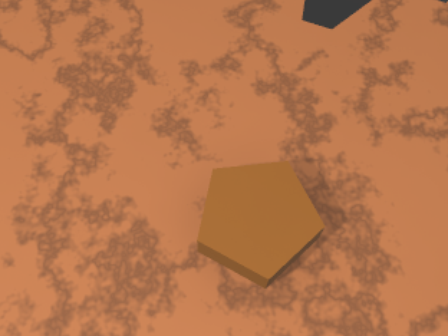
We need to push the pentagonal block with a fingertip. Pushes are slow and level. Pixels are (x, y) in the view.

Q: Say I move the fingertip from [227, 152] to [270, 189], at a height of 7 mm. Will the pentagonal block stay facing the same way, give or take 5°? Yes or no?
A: No
